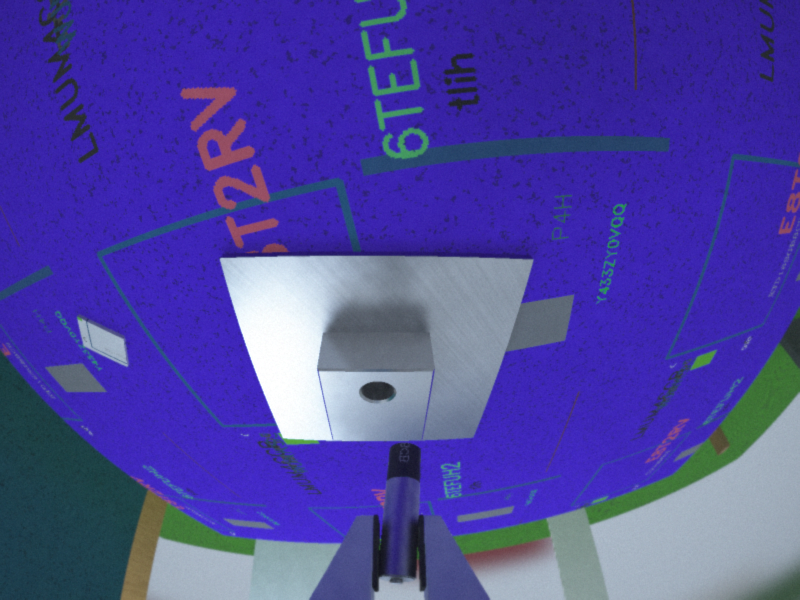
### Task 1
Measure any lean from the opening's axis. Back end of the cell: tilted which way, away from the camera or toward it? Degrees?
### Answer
Toward the camera, 4°
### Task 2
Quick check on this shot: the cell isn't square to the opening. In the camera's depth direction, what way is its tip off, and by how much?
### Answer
Away from the camera, 4°
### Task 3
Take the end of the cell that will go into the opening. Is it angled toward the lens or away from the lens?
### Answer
Away from the lens
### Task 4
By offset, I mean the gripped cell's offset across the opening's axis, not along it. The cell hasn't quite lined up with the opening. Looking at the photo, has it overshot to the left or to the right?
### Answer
It has overshot to the right.
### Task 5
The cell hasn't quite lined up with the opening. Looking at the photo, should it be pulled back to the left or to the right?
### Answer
It should be pulled back to the left.
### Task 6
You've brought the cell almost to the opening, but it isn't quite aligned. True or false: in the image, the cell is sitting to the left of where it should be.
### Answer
False
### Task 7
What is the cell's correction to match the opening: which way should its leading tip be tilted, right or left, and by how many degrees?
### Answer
Left, 6 degrees
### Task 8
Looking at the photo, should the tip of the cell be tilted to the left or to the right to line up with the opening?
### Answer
To the left.
